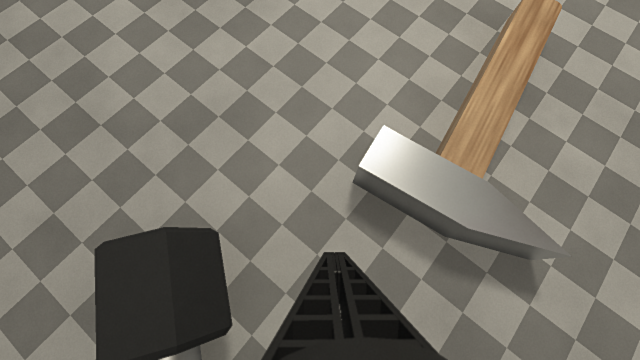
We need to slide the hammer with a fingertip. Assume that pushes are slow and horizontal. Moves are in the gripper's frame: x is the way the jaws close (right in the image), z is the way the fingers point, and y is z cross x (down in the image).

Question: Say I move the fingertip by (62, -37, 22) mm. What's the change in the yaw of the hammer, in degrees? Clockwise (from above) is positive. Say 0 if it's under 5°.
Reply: 0

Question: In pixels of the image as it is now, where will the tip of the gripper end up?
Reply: (445, 185)

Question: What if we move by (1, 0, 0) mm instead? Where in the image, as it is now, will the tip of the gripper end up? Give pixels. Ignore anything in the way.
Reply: (336, 266)

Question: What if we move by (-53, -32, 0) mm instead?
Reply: (222, 203)
